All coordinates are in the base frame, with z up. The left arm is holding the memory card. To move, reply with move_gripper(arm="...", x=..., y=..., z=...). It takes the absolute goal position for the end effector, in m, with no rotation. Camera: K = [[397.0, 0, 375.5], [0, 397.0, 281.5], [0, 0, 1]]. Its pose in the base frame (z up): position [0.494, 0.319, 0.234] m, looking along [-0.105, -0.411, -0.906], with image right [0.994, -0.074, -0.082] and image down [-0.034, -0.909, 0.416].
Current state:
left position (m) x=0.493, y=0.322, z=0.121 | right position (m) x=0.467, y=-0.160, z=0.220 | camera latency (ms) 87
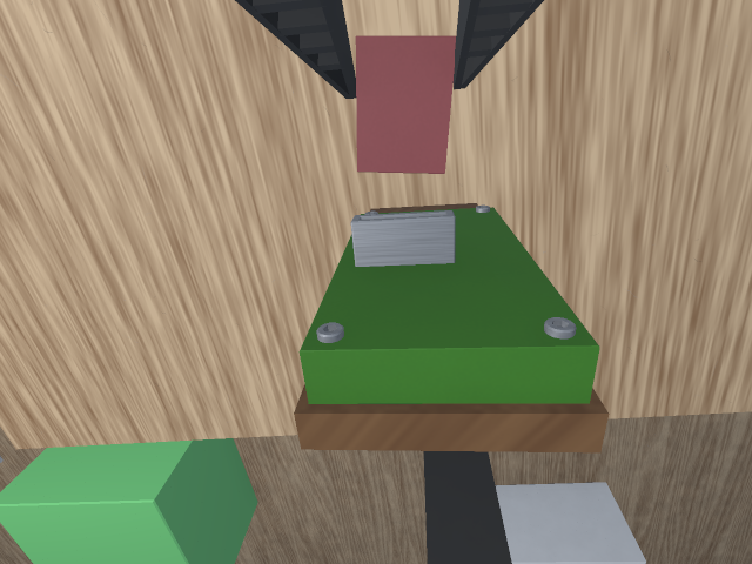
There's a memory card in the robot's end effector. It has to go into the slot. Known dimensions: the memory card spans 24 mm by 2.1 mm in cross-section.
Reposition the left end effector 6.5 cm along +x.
move_gripper(arm="left", x=0.558, y=0.322, z=0.121)

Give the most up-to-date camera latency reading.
87 ms
